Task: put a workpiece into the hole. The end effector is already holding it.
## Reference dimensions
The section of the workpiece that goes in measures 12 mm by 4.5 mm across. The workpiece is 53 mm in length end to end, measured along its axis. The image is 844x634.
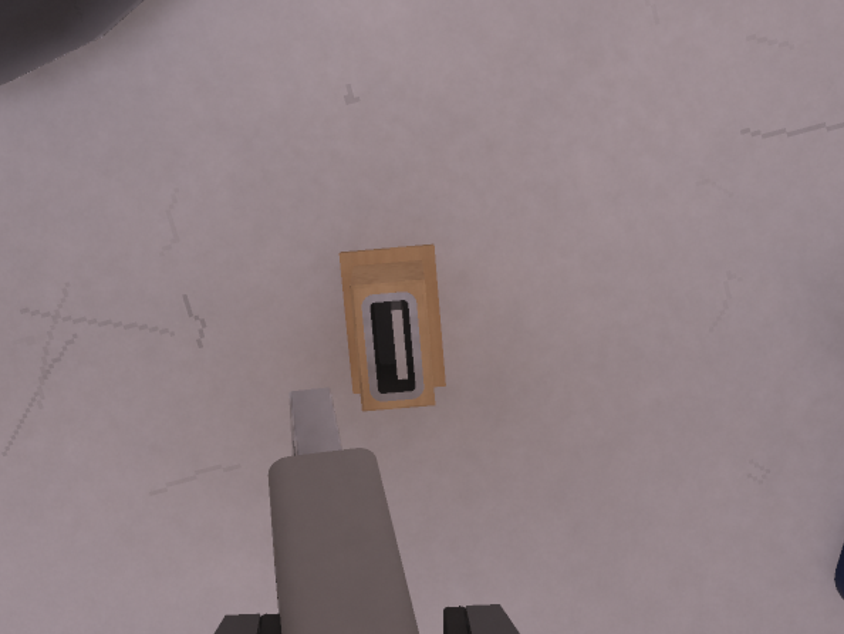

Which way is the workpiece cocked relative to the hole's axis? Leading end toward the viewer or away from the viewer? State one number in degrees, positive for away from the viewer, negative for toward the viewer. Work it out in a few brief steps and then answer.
If it were straight, the workpiece would be seen about 23° from end-on
It's seen about 41° from end-on
Its back end leans 41 - 23 = 18° away from the viewer, so its leading end points toward the viewer
Final answer: -18
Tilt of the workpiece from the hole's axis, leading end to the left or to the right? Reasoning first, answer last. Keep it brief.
Leading end at (311, 431)
20 mm back along its center line: (334, 578)
If it were straight, that would be at (290, 520)
The difference has a component of 50.0 px to the right
At about 11.18 px/mm, that's 50.0 / 11.18 = 4.5 mm
Its back end leans asin(4.5 / 20) = 13° that way, so its leading end points to the left
Final answer: Left
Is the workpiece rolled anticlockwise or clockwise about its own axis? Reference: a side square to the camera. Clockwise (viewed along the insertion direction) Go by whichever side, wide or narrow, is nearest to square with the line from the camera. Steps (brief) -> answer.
Across its leading end, its midline runs from (290, 433) to (331, 428)
Square to the camera, that would run from (291, 435) to (331, 427)
So it's rolled about 5° clockwise
Final answer: Clockwise
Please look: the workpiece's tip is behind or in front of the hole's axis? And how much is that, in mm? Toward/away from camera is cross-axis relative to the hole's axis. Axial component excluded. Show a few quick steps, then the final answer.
Leading end at (311, 431), hole at (393, 347)
Gap along the axis ≈ 20.7 mm
Pushed straight in, it lands at (325, 370)
Its miss has a component of 31.0 px away from the viewer
Scale that way ≈ 7.24 px/mm
Offset = 31.0 / 7.24 = 4.3 mm
Final answer: Behind, 4.3 mm
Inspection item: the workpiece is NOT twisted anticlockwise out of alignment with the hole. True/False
True
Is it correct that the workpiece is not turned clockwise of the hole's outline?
No
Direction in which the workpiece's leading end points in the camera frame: [-0.18, -0.45, 0.88]
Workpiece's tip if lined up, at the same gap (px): (392, 403)
